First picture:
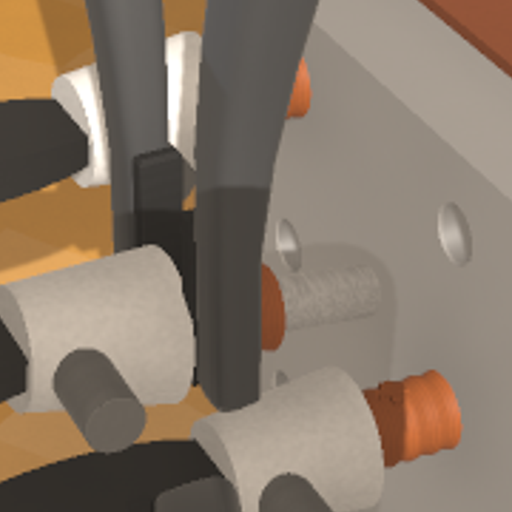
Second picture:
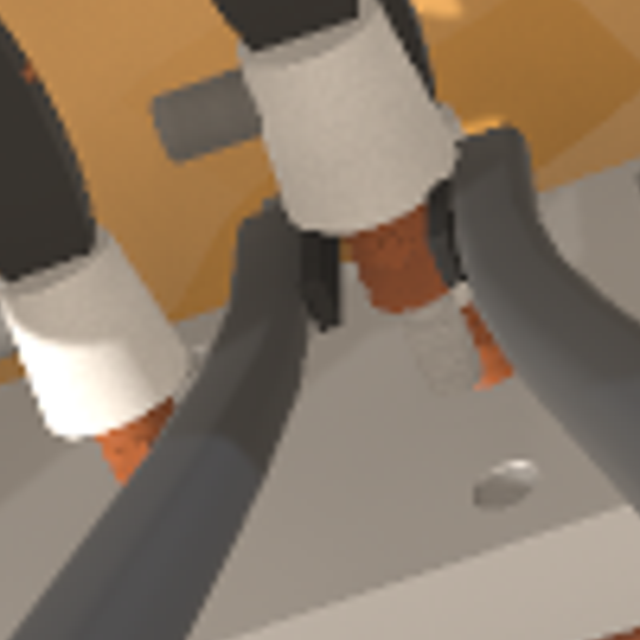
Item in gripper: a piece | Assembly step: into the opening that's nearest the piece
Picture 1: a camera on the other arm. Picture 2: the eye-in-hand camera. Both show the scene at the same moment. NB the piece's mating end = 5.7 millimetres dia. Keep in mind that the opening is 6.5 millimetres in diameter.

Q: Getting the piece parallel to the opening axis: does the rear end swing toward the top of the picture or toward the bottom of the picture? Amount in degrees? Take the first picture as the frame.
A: down, 5°
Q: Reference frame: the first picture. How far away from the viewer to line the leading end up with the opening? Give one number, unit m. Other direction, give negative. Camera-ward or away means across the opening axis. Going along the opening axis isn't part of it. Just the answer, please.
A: -0.0016
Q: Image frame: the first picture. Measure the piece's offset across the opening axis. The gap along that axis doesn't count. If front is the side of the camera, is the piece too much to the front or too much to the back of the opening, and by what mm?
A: Too much to the back, 1.6 mm.
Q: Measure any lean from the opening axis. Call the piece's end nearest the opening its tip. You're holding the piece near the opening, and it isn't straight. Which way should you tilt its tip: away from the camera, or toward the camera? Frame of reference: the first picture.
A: toward
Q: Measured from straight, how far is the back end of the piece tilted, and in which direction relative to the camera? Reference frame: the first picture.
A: 2°, toward the camera
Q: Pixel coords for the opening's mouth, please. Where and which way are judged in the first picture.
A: [454, 234]
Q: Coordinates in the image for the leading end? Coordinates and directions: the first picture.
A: [368, 290]
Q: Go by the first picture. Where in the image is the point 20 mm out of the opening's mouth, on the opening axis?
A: [286, 279]
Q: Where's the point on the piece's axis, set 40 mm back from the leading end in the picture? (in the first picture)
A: [11, 349]
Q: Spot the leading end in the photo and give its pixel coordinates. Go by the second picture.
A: [456, 379]
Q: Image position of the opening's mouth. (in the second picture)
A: [505, 485]
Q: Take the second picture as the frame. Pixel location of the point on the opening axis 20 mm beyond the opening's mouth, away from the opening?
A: [429, 314]
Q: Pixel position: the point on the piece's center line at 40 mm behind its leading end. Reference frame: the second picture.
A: [306, 27]
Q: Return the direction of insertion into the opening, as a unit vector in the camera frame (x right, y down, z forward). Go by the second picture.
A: [0.36, 0.85, 0.39]
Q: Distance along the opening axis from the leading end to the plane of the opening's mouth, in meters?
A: 0.0106 m
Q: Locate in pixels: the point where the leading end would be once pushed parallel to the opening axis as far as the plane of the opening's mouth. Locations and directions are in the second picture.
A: [495, 467]
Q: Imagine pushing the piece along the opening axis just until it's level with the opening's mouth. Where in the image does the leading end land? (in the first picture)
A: [456, 266]
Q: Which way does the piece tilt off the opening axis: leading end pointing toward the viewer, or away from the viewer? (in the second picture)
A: away
